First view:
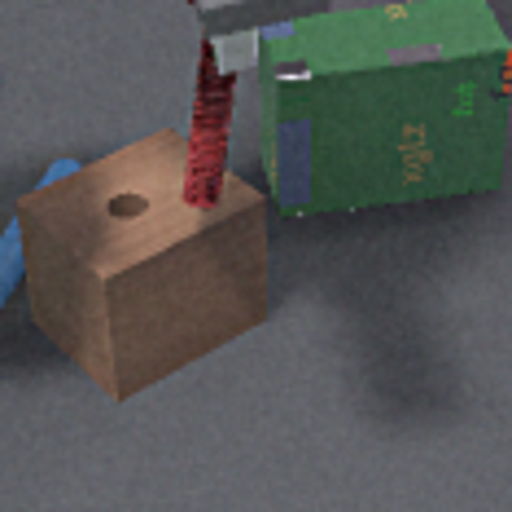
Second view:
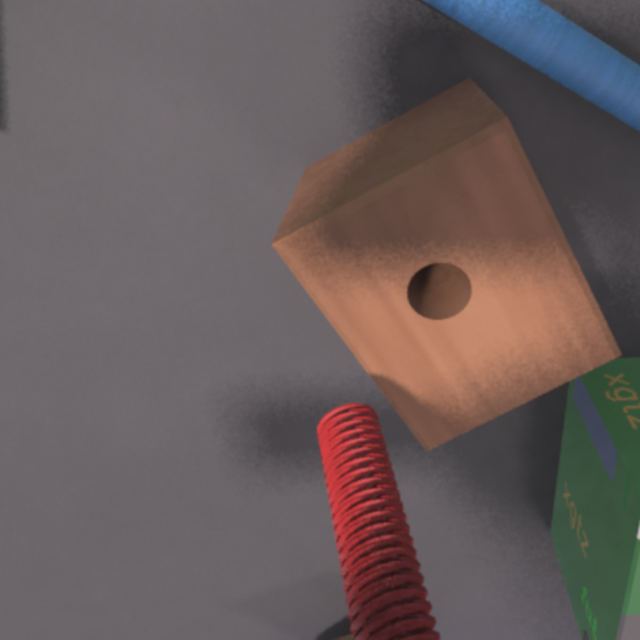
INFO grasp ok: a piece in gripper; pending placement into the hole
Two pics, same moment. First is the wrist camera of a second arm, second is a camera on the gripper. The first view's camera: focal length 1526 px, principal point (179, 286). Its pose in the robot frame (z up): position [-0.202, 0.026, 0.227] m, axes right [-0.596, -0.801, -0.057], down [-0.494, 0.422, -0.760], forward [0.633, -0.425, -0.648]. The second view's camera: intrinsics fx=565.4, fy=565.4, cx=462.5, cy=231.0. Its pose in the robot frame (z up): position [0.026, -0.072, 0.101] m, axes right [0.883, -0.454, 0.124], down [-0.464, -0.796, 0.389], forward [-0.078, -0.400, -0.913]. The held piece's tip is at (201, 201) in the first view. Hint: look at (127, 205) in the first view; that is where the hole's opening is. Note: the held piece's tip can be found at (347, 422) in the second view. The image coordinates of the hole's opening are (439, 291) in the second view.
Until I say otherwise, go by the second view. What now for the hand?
Tilt the piece's tail end 13° to the left and 12° toward the viewer, pivoting on its tip. Shift the piece 12.3 mm to the right and 14.1 mm toward the viewer. Then guide it straight in.
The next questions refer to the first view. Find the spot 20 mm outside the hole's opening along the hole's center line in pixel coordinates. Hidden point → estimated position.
(119, 125)
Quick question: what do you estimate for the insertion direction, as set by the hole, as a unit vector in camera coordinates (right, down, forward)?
[0.06, 0.76, 0.65]
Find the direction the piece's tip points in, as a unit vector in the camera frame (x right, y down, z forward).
[-0.11, 0.90, 0.43]
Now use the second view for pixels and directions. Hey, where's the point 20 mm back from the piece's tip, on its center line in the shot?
(383, 582)
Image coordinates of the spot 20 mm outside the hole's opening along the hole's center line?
(456, 387)
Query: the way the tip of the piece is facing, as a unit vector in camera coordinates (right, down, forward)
[-0.34, -0.55, 0.77]
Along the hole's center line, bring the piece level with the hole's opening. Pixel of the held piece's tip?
(351, 382)
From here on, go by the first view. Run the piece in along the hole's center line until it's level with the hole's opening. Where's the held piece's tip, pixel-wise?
(203, 233)
